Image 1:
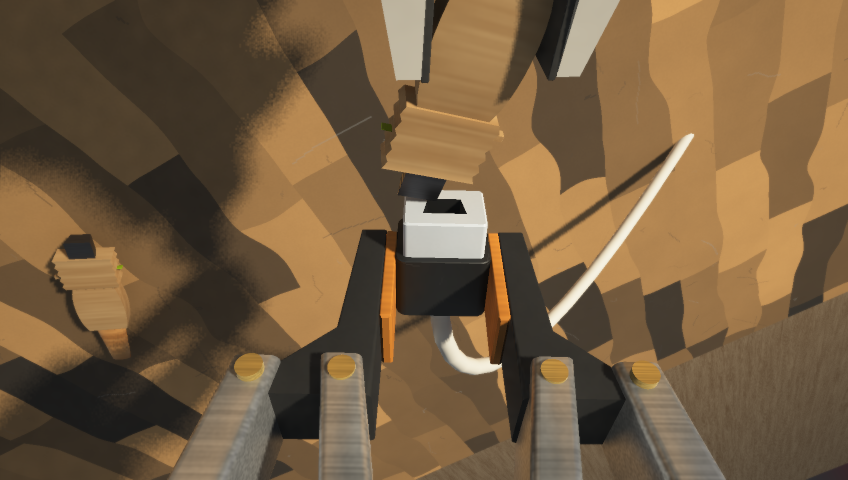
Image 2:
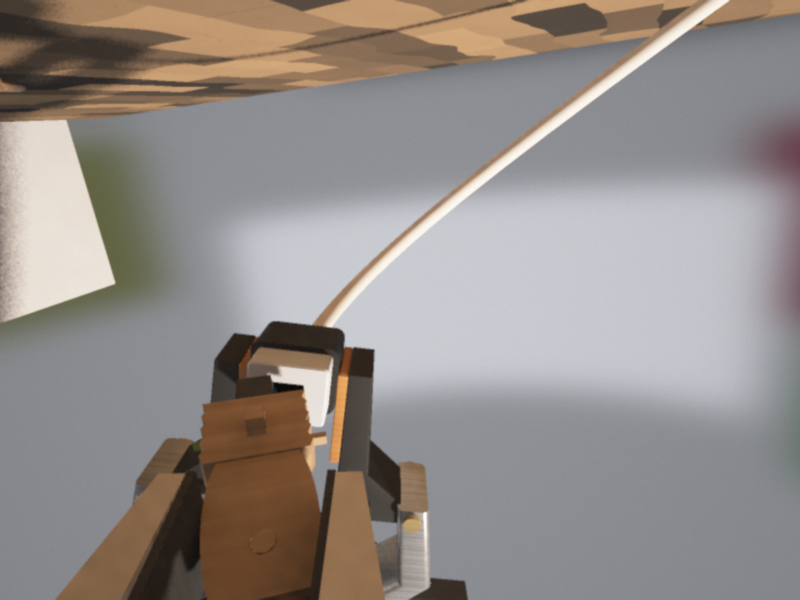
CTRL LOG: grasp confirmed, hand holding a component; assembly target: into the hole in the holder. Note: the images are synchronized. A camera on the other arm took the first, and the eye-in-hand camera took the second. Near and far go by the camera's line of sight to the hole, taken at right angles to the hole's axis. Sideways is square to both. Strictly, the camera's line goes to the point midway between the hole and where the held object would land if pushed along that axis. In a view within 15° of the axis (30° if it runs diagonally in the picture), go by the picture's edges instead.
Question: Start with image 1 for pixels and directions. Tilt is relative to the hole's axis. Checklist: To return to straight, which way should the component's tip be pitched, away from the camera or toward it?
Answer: The tip should be pitched 12.9° toward the camera.
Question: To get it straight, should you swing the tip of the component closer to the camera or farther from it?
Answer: closer
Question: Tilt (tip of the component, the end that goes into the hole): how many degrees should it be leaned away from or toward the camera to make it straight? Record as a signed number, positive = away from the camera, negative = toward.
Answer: -12.9°
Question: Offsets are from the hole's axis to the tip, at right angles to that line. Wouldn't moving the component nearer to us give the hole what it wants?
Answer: Yes
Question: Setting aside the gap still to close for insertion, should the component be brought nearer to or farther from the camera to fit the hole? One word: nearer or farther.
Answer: nearer
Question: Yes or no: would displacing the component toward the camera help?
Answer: Yes
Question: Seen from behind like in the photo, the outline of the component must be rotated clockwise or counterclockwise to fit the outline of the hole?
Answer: clockwise
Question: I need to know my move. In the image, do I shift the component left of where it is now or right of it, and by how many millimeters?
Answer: Right of it, 6.1 mm
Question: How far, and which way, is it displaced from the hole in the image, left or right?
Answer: 6.1 mm left
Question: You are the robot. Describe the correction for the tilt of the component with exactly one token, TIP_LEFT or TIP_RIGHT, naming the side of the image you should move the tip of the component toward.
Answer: TIP_RIGHT
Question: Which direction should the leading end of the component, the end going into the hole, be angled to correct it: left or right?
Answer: right
